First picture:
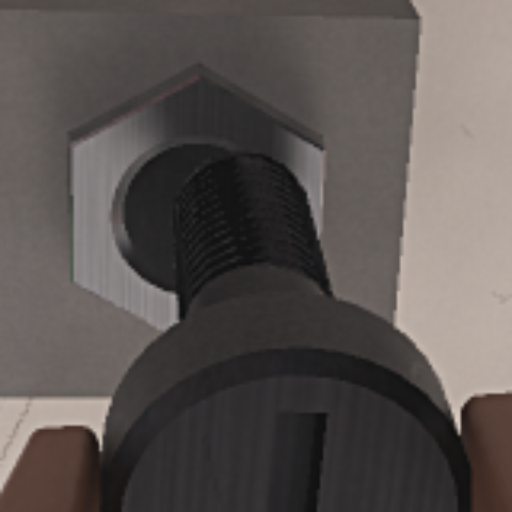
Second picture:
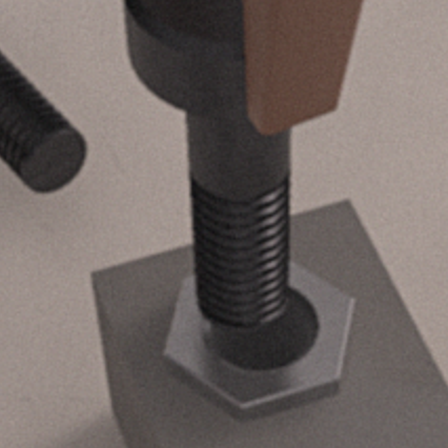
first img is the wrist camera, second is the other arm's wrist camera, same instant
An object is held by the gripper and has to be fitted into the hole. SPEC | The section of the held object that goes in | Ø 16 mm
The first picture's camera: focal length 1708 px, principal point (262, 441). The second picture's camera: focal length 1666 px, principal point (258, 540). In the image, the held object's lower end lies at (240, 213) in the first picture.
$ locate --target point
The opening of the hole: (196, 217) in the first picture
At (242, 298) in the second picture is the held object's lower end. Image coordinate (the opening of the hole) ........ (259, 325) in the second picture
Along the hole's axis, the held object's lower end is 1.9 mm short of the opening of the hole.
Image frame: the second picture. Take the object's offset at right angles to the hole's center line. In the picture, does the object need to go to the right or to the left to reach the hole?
It needs to go to the right.

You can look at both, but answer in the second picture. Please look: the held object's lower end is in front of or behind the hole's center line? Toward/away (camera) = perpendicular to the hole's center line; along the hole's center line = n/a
Behind

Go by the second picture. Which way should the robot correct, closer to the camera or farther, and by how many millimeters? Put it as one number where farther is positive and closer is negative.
-4 mm

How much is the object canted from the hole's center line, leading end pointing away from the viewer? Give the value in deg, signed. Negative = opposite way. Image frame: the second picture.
0
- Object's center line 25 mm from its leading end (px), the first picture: (255, 305)
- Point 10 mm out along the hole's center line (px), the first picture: (200, 250)
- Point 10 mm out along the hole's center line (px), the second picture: (258, 286)
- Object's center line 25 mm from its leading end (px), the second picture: (240, 193)
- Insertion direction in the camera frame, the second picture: [0.02, 0.52, 0.85]
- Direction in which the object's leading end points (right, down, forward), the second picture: [0.00, 0.52, 0.85]
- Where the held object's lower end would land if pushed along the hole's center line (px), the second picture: (242, 306)
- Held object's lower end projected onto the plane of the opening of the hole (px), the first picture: (239, 207)
